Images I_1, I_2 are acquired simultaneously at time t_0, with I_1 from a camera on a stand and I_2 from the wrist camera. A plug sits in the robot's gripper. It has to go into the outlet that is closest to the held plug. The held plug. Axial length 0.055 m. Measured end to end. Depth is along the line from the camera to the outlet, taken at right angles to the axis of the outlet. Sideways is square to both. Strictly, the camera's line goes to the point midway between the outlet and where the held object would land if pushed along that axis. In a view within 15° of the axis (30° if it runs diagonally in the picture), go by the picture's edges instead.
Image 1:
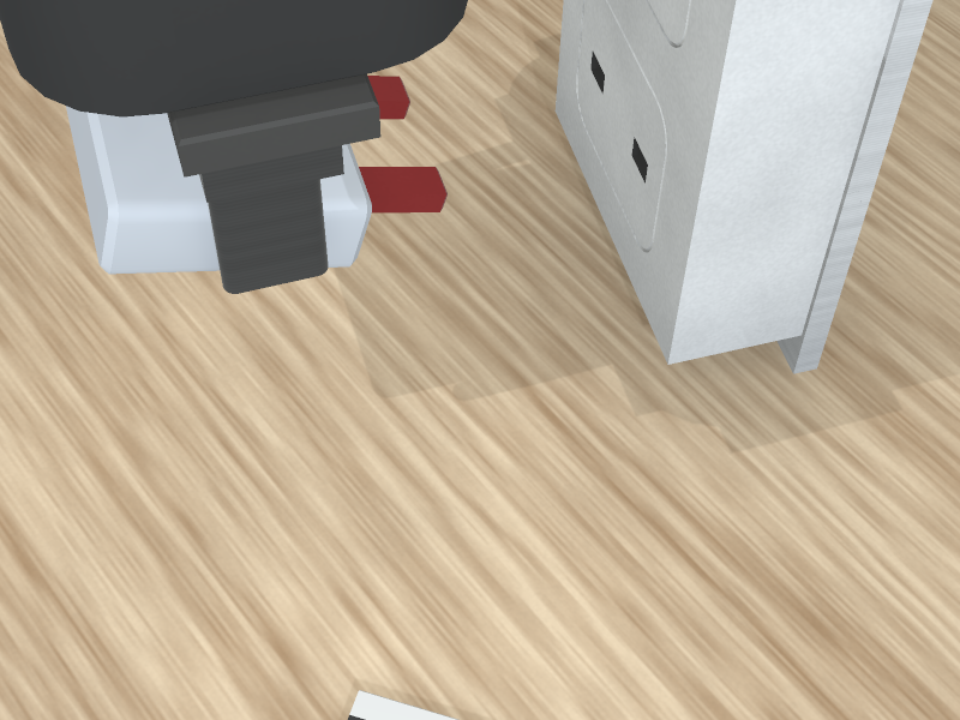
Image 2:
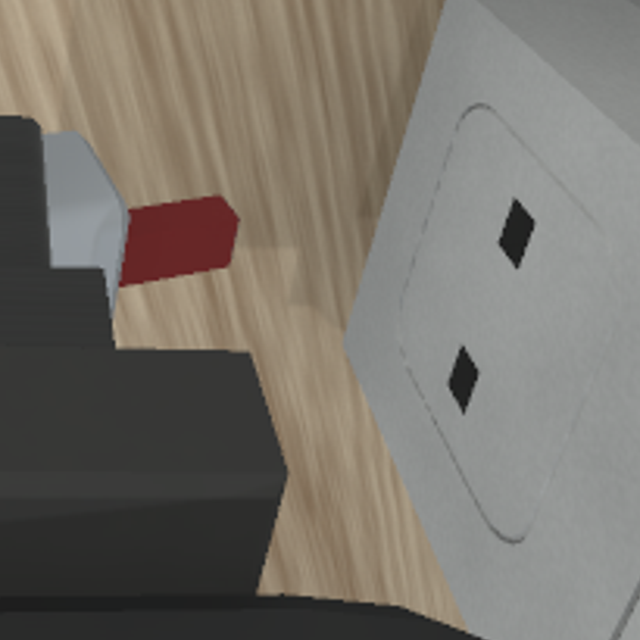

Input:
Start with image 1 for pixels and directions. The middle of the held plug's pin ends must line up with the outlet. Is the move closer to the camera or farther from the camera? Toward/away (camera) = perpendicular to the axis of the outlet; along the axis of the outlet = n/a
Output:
Farther
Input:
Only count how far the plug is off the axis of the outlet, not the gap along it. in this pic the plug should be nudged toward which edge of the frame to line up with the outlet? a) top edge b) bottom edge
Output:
b
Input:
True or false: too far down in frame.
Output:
False
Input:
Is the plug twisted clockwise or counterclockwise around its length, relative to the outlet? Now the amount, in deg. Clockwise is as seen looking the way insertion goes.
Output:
0°
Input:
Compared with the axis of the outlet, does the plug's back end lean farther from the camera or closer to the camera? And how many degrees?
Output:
Closer, 12°
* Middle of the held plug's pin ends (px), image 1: [422, 142]
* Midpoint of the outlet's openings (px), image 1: [618, 115]
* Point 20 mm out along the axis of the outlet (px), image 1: [505, 136]
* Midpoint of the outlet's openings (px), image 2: [488, 308]
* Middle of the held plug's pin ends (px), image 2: [212, 309]
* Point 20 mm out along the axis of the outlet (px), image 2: [327, 301]
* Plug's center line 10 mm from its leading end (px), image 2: [130, 326]
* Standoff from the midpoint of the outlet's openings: 34.3 mm
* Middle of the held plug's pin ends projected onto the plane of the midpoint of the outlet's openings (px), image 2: [498, 322]
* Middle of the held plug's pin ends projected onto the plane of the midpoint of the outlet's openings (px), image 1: [619, 105]
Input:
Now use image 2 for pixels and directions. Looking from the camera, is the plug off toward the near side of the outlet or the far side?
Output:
Near side
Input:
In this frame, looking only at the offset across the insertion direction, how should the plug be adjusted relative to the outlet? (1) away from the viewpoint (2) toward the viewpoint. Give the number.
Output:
1
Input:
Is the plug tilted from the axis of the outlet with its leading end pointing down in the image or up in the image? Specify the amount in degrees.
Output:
Up, 12°
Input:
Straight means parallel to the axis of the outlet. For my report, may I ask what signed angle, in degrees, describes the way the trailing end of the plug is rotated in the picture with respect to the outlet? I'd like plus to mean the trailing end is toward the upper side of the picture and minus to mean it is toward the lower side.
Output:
-12°
